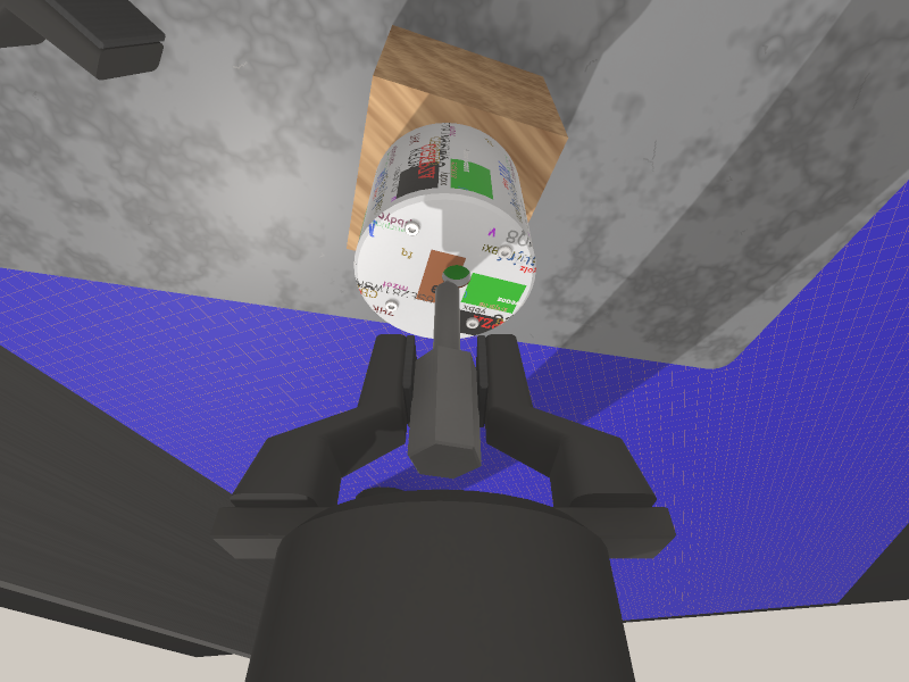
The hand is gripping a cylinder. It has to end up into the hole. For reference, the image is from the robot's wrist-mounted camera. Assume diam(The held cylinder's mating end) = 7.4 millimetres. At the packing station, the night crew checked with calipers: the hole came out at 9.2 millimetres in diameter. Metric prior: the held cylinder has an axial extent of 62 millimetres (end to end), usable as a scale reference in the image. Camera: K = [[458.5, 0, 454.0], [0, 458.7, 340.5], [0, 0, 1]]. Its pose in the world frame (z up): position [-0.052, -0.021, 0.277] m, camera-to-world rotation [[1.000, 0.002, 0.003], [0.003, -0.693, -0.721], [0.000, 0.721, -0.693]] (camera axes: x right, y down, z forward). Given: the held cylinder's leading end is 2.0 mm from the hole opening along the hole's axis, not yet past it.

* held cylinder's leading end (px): (447,282)
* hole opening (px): (456,276)
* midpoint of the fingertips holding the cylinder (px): (446,357)
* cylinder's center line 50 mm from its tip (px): (445,416)
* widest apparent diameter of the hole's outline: 29 px
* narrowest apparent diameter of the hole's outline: 23 px
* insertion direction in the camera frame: [0.00, -0.72, 0.69]
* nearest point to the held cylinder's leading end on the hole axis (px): (456,280)
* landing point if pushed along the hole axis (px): (447,278)
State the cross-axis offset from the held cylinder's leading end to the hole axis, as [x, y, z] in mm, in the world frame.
[2.8, 0.6, 0.0]
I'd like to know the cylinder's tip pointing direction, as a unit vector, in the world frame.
[0.00, 0.00, -1.00]
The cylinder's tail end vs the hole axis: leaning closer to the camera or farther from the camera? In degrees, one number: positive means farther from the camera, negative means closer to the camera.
0
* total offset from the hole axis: 2.9 mm
